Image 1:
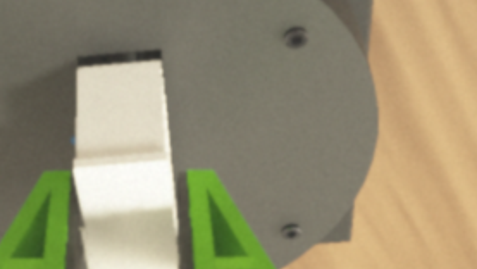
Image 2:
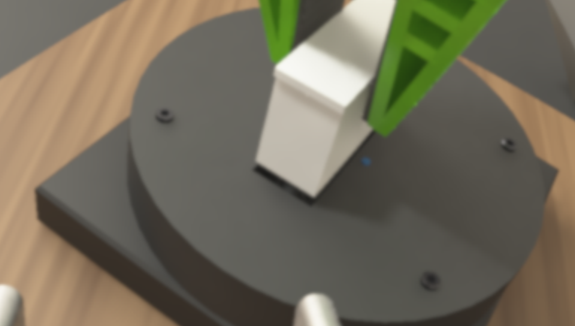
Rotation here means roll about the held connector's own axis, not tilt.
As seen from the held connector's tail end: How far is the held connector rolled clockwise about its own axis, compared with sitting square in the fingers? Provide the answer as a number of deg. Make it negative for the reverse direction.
-5.4
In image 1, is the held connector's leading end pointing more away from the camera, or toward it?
Away
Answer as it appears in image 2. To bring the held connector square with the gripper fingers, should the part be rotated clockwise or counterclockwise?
Clockwise
